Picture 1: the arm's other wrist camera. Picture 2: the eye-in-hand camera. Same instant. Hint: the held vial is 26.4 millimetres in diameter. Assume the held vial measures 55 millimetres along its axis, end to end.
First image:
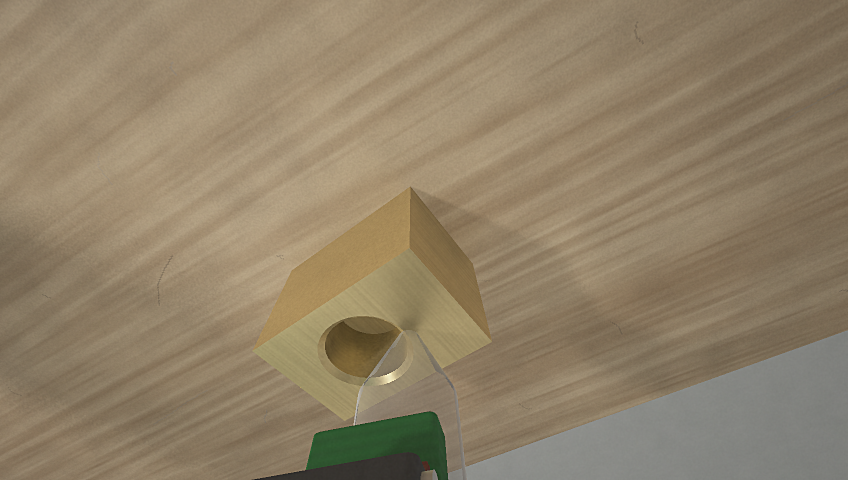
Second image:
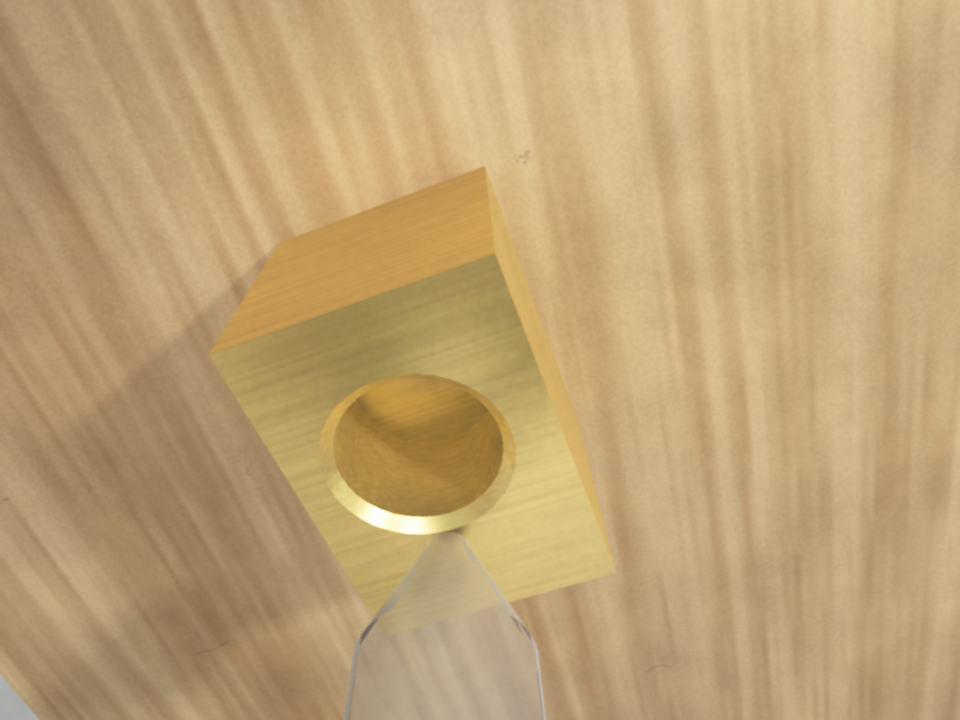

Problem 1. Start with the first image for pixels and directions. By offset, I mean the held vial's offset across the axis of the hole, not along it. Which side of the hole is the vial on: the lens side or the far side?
the lens side
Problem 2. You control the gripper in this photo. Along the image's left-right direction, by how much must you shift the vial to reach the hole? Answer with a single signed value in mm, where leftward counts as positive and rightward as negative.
+13.6 mm
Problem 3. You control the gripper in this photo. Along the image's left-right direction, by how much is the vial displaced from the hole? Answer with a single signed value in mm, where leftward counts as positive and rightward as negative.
-13.6 mm
